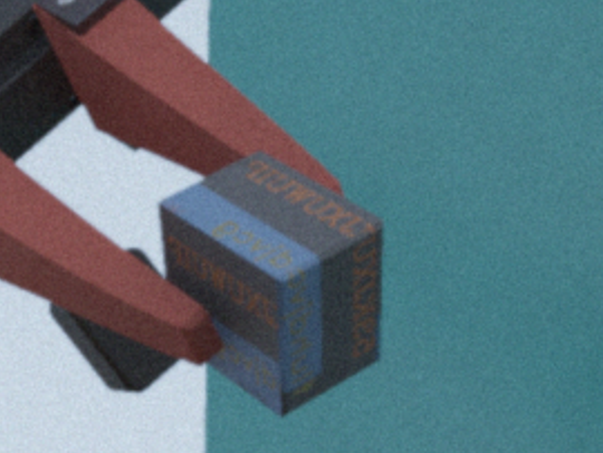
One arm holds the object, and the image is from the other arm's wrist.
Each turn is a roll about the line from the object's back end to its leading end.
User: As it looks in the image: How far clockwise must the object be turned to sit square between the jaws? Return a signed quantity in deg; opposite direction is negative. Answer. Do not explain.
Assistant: -18

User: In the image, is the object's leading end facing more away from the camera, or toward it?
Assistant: toward
